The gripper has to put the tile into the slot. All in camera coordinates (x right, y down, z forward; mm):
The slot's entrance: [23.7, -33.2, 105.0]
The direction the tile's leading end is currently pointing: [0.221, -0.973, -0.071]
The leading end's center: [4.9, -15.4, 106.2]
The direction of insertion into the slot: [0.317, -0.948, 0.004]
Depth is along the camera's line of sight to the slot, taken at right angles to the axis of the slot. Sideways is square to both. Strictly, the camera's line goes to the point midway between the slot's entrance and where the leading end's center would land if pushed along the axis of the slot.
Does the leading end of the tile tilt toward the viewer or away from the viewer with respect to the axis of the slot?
Toward
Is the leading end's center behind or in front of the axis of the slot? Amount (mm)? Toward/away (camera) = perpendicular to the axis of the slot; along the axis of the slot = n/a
0.6 mm behind
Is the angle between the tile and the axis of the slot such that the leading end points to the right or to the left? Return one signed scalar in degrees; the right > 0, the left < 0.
-5.5
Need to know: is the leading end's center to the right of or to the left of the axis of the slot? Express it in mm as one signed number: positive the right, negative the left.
-12.3
